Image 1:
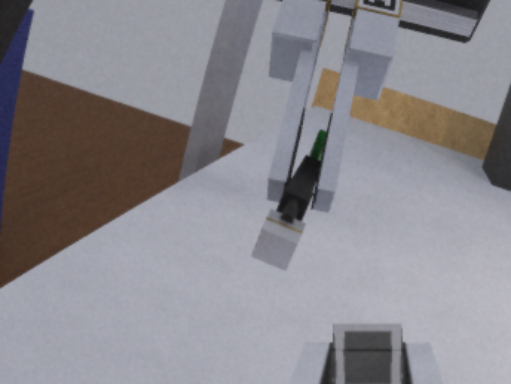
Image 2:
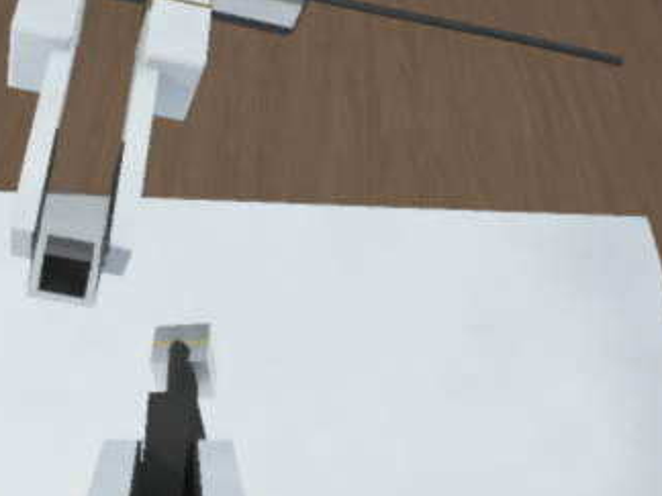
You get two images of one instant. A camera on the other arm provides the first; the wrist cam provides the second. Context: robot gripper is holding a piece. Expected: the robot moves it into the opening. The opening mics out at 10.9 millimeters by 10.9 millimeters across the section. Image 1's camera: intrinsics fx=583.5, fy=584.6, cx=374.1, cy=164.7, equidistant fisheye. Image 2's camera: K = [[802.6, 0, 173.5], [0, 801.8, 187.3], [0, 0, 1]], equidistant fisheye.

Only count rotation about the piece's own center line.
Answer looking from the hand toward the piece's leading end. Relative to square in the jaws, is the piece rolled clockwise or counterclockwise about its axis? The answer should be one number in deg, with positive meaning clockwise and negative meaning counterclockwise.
-9.6

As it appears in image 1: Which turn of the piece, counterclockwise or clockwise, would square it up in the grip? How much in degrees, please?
Counterclockwise, 9.6°

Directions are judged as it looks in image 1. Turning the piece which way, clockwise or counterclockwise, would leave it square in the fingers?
Counterclockwise
